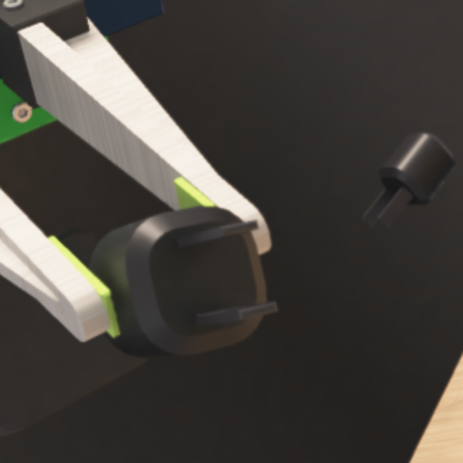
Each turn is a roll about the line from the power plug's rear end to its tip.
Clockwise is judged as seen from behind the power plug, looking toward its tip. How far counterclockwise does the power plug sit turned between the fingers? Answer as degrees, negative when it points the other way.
+13
